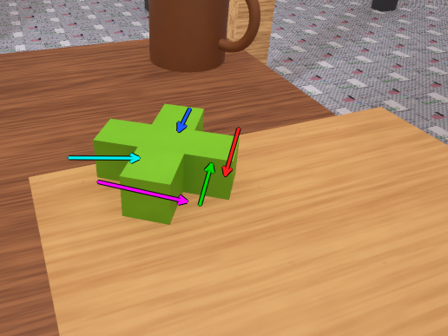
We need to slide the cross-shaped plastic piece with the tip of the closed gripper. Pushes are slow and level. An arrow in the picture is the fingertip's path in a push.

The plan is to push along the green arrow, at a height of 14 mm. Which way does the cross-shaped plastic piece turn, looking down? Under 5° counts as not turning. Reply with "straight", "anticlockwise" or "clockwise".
anticlockwise

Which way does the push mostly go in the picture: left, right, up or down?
up

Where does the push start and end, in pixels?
From (199, 204) to (211, 164)
